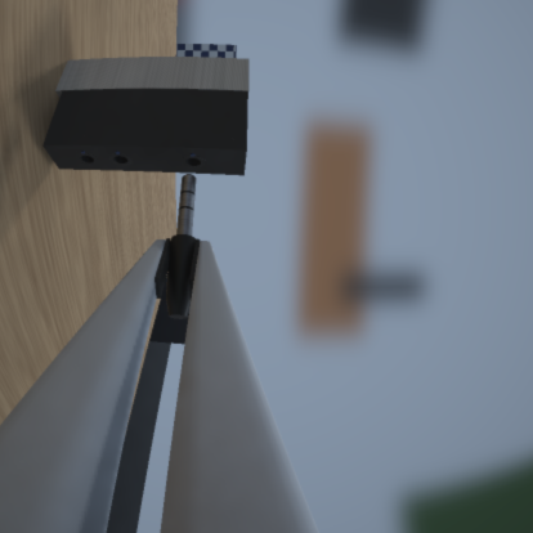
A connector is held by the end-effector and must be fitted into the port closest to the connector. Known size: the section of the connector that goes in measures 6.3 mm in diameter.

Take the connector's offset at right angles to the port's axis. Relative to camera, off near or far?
Near
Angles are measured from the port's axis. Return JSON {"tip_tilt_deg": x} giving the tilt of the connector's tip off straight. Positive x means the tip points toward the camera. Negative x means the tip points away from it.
{"tip_tilt_deg": -5.6}
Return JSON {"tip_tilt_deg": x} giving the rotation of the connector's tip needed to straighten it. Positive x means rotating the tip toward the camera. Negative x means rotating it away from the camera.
{"tip_tilt_deg": 5.6}
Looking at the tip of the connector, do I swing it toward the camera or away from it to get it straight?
Toward
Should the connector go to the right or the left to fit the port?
It should go to the right.
